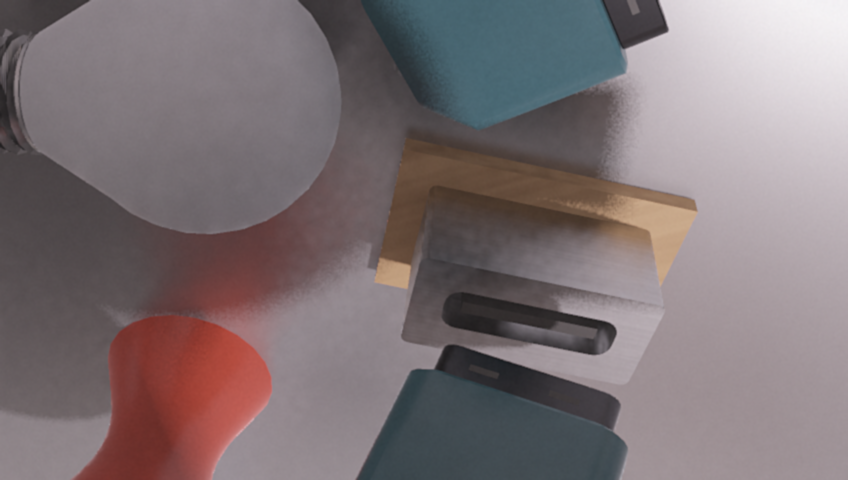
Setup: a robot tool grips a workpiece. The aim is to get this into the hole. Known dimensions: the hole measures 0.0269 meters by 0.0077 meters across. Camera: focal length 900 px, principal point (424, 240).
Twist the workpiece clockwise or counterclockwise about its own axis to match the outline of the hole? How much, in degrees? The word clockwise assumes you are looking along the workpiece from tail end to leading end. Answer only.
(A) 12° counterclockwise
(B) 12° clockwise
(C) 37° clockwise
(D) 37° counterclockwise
B
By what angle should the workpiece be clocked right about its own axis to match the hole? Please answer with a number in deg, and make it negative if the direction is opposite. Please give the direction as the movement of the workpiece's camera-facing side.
12
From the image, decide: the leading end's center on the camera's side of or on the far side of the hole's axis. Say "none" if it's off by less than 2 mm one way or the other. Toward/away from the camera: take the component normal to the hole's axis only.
none
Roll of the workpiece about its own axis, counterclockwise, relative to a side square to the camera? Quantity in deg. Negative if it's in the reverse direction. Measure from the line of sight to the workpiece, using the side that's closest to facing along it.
10
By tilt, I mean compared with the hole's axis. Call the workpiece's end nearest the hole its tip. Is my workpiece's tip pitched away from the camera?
No.
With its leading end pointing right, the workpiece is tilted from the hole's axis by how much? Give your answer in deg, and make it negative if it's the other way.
19
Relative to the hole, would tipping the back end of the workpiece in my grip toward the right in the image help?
Yes
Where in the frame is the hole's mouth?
(528, 324)
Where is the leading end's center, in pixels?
(529, 380)
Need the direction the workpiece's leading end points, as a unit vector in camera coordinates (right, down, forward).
[0.39, -0.71, 0.58]
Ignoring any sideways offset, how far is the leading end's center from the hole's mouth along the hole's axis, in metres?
0.012 m
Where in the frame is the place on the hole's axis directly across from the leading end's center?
(529, 380)
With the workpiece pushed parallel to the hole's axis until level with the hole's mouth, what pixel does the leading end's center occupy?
(529, 324)
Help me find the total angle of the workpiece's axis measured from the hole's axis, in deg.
22°
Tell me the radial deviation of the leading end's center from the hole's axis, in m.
0.000 m
